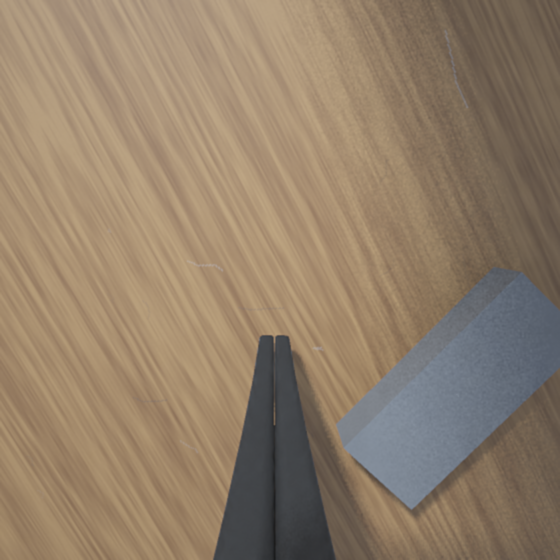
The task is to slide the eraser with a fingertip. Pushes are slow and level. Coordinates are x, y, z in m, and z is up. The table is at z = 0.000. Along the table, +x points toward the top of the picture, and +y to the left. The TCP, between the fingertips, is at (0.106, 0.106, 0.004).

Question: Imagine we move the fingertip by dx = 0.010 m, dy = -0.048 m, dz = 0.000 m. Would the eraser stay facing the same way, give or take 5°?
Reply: No

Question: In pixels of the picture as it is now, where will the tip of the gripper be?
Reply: (485, 306)

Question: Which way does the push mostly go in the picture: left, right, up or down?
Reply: right

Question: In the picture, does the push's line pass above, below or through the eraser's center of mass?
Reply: Above it
